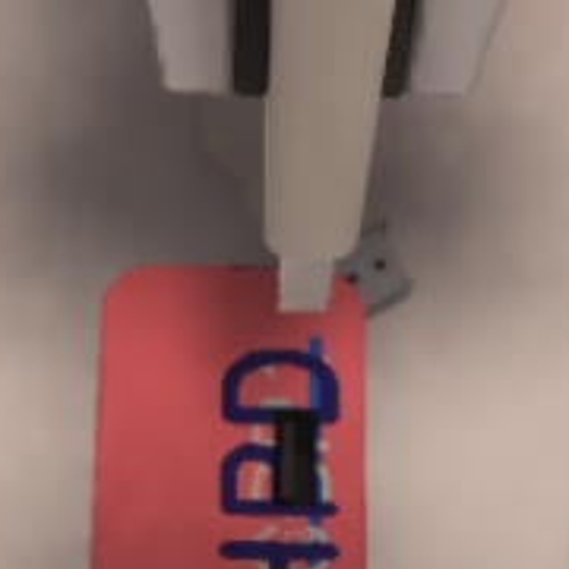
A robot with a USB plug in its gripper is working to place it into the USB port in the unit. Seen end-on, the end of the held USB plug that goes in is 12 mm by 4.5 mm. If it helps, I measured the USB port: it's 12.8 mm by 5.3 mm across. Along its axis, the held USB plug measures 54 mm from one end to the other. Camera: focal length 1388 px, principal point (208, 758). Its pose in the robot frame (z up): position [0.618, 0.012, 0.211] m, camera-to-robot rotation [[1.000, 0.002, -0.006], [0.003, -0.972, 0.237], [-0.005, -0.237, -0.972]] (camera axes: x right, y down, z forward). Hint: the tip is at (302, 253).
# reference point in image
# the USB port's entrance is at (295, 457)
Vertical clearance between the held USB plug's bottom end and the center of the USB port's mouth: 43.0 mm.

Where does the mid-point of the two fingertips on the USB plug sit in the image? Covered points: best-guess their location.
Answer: (317, 72)

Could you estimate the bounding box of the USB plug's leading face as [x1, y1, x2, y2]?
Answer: [277, 195, 327, 313]

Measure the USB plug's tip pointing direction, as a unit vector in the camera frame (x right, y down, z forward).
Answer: [0.01, 0.25, 0.97]

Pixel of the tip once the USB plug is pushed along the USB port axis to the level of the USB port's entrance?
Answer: (281, 465)

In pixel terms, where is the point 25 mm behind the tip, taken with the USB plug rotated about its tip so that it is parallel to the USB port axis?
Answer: (323, 50)

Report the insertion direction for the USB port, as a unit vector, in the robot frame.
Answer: [0.00, 0.00, -1.00]

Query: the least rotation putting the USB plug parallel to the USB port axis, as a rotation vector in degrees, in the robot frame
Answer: [1, 0, 0]

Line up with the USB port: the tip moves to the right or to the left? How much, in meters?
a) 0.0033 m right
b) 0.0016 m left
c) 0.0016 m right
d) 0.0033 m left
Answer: c

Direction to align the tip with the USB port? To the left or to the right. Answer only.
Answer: Right

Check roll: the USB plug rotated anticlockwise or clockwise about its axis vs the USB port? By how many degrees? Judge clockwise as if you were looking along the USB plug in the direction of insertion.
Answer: 0°

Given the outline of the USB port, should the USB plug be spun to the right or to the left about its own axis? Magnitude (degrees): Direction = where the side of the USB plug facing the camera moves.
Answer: 0°

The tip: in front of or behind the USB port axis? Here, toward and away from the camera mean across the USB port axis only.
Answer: In front

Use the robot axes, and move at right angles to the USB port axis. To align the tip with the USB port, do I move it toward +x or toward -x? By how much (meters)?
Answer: +x, 0.0017 m

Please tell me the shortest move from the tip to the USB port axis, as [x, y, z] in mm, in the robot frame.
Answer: [1.7, 1.0, 0.0]

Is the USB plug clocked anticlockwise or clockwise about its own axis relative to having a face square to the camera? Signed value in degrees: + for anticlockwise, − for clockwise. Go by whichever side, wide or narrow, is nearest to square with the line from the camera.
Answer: 4
